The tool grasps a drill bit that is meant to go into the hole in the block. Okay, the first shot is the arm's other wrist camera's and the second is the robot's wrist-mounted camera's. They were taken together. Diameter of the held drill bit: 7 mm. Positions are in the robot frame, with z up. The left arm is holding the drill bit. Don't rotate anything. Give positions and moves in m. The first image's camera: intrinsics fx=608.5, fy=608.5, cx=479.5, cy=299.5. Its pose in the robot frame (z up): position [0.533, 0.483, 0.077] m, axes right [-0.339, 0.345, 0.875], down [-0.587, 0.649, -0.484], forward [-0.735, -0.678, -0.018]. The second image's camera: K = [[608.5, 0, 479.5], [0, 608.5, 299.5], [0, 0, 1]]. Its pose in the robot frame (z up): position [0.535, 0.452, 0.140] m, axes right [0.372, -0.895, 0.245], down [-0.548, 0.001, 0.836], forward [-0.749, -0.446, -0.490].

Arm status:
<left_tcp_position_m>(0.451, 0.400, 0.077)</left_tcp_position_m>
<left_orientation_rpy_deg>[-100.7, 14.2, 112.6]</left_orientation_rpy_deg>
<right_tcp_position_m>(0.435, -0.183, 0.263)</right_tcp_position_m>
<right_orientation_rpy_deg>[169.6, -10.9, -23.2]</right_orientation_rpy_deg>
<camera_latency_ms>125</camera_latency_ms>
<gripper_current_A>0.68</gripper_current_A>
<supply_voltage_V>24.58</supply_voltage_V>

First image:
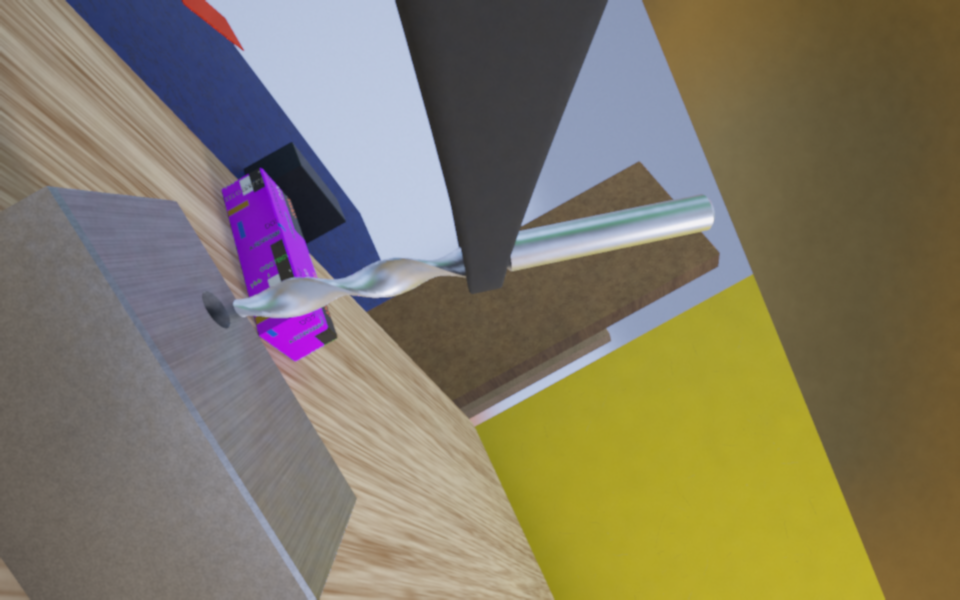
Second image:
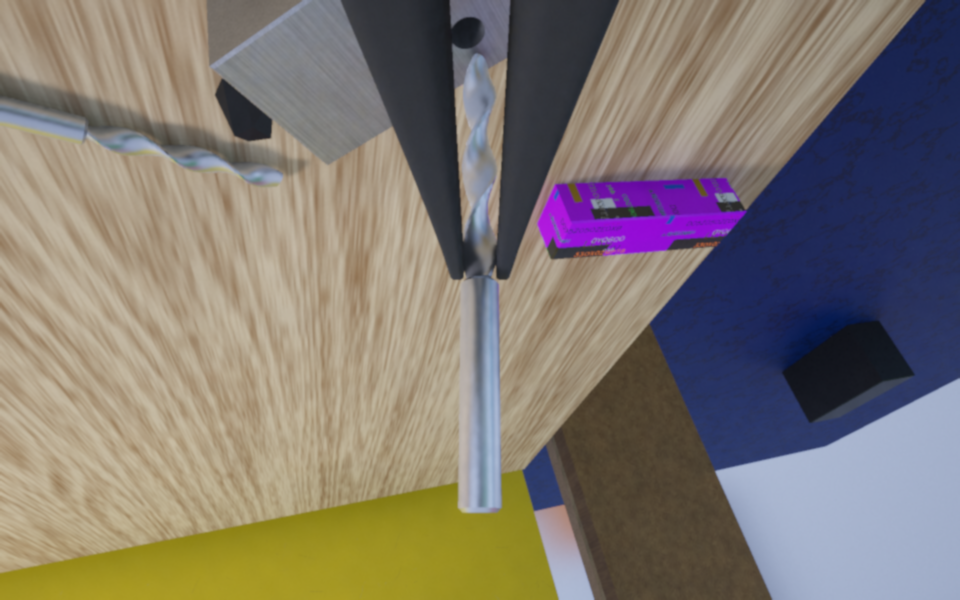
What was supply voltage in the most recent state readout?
24.58 V
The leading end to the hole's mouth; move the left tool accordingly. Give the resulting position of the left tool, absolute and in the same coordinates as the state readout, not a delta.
(0.457, 0.405, 0.076)
